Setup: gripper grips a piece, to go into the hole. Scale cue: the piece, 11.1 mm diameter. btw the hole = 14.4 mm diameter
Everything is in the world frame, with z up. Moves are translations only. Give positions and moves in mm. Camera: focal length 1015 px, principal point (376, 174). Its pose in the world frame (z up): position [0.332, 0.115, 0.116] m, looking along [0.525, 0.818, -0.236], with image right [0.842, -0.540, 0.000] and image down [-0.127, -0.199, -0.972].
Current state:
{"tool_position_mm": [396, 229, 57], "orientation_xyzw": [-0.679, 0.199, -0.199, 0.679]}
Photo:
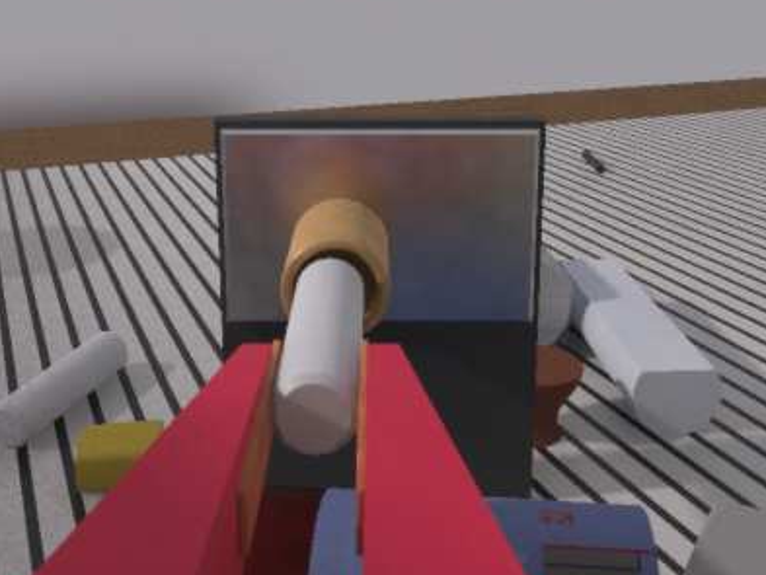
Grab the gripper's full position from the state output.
[396, 229, 57]
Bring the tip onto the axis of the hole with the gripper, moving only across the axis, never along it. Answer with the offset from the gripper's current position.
[1, 0, -1]
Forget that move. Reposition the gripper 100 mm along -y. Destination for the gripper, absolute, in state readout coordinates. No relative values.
[396, 129, 57]
